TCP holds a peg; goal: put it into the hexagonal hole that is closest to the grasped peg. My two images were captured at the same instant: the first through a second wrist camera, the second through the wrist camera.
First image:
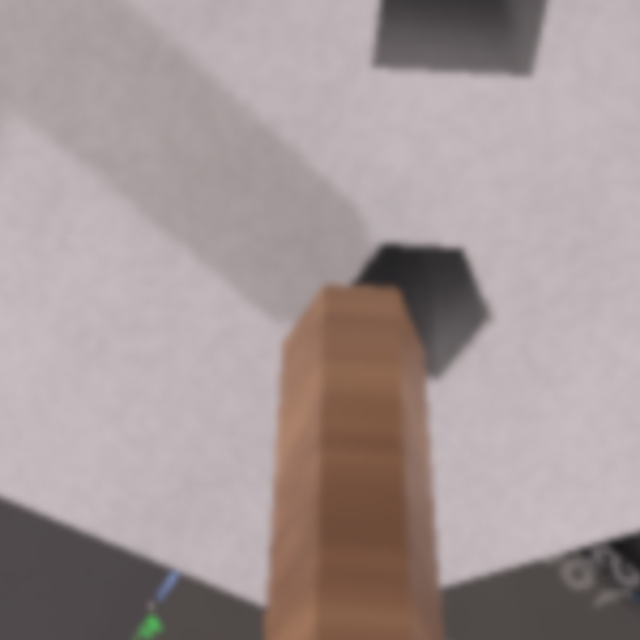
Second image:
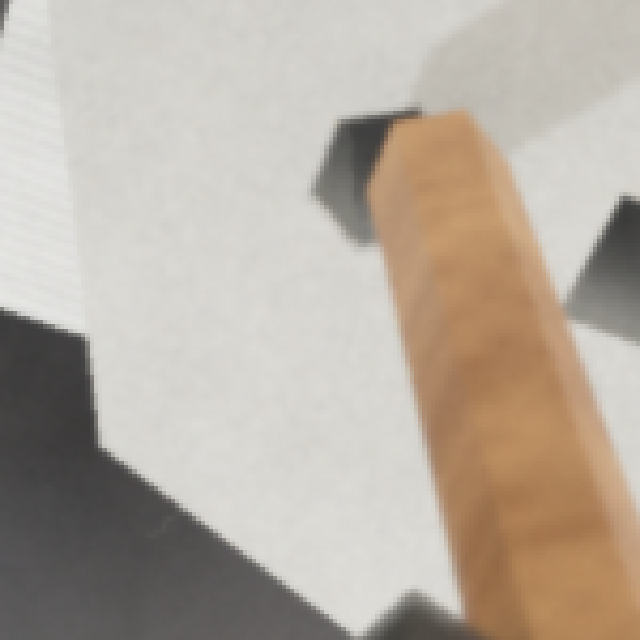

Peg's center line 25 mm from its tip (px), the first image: (353, 563)
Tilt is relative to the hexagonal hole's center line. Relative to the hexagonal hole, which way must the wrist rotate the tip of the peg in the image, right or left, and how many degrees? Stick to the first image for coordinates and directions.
Left, 3 degrees
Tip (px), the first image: (353, 345)
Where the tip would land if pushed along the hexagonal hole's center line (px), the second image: (430, 125)
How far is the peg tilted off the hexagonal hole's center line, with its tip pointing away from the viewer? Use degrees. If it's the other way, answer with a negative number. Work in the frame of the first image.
3
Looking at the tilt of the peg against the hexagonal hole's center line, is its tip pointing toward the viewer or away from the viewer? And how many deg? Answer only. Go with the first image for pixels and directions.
Away, 3°
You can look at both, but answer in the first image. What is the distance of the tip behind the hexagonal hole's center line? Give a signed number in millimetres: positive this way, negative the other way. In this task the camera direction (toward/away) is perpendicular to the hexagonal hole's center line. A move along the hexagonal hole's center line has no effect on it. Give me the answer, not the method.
-2.3
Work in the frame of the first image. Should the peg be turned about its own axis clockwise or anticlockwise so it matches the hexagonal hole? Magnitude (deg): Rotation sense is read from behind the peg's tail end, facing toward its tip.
Clockwise, 1°
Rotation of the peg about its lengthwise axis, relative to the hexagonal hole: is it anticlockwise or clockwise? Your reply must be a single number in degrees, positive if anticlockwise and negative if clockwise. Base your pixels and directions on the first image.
1
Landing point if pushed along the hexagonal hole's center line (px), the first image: (346, 294)
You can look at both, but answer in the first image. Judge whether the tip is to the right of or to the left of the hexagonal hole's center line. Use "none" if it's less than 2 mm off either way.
Left
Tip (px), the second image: (437, 175)
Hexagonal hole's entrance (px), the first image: (412, 315)
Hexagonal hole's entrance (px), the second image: (387, 181)
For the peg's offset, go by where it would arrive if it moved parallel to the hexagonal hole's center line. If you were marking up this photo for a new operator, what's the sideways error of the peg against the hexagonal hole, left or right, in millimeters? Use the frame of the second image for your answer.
Right, 3.1 mm
